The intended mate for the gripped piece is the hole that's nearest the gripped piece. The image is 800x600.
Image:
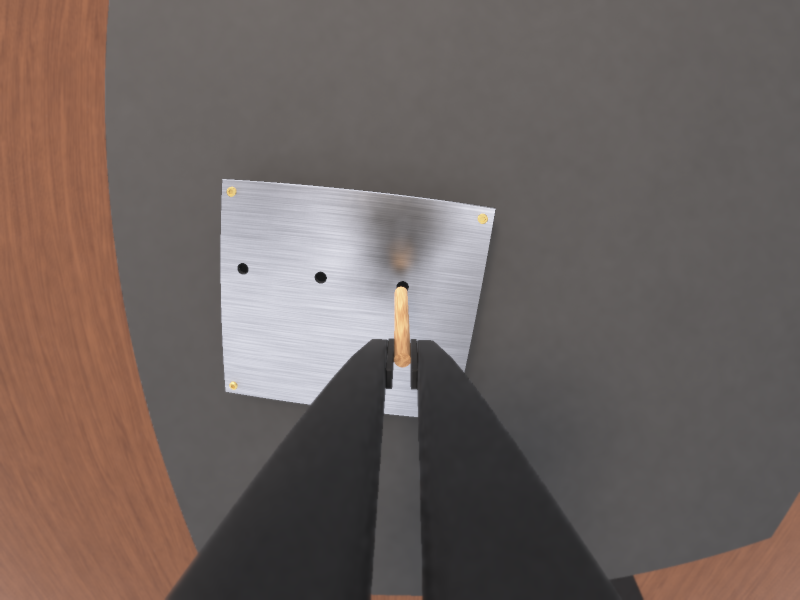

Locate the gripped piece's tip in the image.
(401, 292)

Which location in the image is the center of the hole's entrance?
(402, 287)

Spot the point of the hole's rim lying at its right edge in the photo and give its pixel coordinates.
(408, 287)

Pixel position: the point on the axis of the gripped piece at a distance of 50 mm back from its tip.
(402, 354)

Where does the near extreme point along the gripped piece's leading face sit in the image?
(401, 286)

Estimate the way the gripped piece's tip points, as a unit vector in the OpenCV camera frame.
[-0.01, -0.41, 0.91]

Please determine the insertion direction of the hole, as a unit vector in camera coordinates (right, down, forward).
[0.01, -0.35, 0.94]

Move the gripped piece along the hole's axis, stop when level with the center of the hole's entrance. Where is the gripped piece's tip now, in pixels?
(401, 281)

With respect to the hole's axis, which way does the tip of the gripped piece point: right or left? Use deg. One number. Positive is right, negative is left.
-1

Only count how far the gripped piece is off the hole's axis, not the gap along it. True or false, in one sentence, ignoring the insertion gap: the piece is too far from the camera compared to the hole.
False, it is not too far from the camera.

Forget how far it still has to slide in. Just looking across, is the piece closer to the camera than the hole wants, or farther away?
closer

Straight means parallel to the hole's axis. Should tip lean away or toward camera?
away

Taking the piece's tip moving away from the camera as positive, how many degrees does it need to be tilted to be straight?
4°
